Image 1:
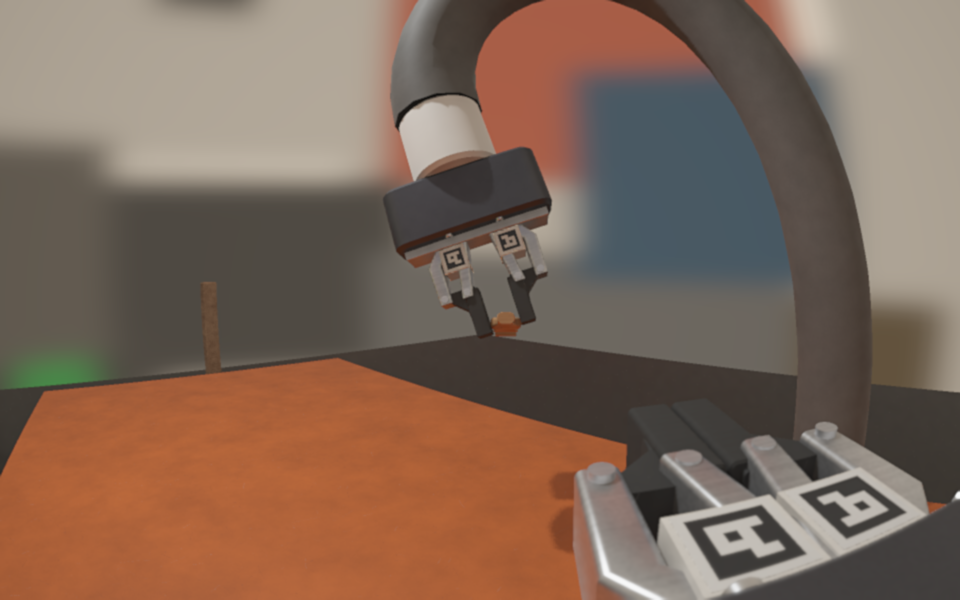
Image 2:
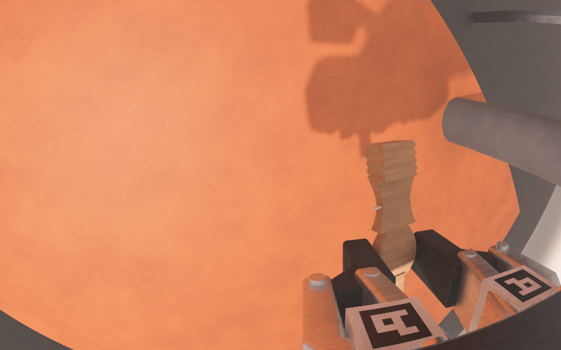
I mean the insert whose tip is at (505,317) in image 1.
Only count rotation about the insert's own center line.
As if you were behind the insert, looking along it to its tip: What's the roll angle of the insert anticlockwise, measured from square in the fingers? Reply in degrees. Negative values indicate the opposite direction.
18
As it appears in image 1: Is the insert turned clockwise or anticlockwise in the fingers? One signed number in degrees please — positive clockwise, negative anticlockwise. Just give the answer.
18
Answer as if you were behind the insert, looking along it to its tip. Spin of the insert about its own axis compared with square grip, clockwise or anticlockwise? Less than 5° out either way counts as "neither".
Anticlockwise
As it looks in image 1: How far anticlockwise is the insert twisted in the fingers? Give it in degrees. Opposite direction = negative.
-18
